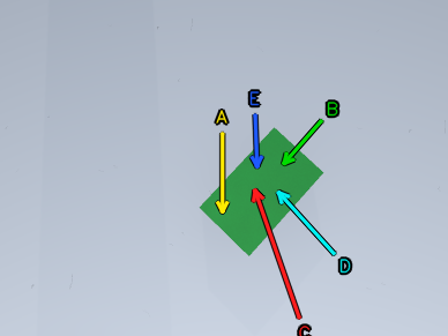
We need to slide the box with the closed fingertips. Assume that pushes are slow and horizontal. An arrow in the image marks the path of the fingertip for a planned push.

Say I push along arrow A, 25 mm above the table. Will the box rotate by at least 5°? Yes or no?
Yes
